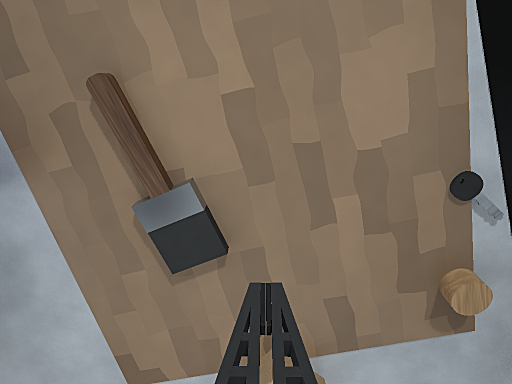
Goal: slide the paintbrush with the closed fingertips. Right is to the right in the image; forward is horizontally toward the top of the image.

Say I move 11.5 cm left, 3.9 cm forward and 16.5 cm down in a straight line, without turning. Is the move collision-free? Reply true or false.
false
